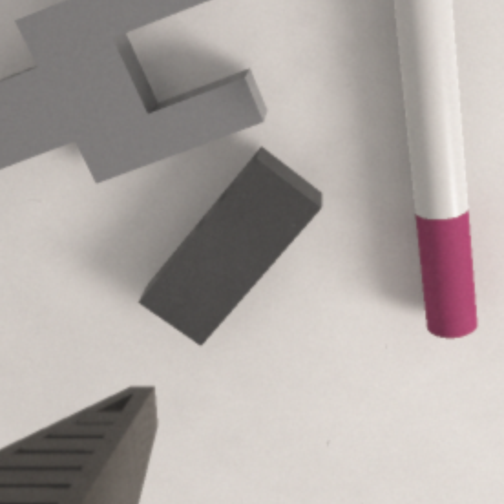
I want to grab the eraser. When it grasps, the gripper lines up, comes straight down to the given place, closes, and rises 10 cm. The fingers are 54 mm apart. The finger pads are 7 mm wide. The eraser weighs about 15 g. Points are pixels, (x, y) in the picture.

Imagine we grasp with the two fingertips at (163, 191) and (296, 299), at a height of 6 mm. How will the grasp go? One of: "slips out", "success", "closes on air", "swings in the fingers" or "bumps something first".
success
